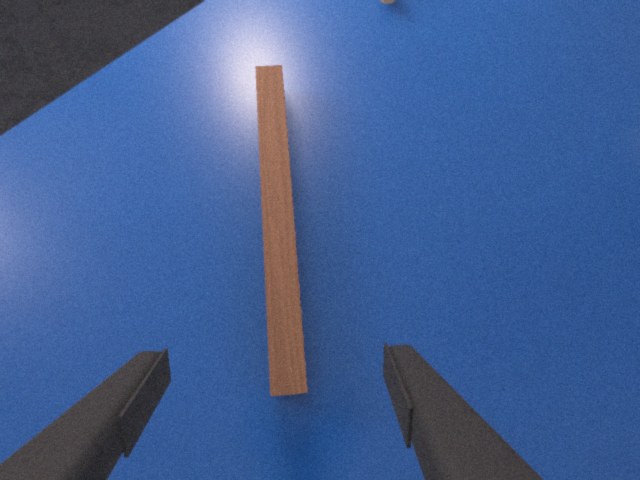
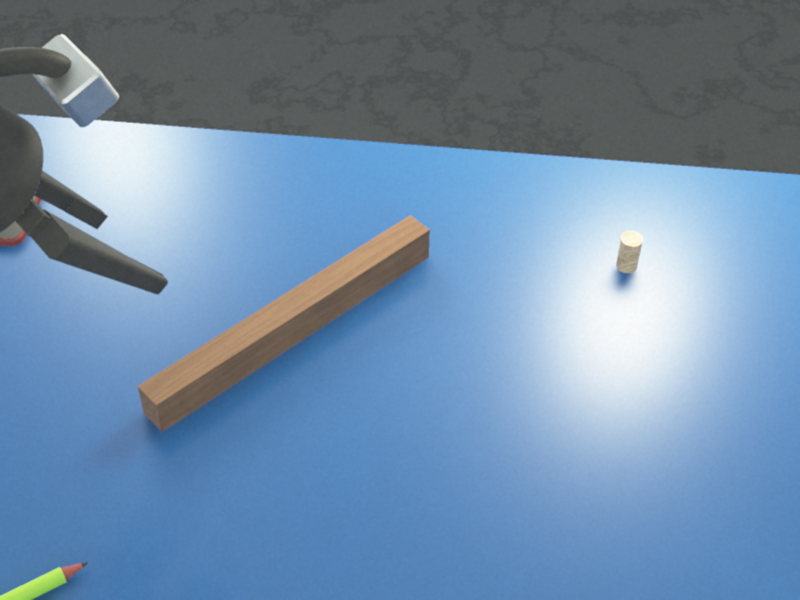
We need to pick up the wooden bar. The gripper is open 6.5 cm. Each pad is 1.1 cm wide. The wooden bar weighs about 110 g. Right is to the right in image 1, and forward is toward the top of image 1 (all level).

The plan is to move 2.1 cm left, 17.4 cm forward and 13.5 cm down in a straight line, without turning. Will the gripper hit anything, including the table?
No.
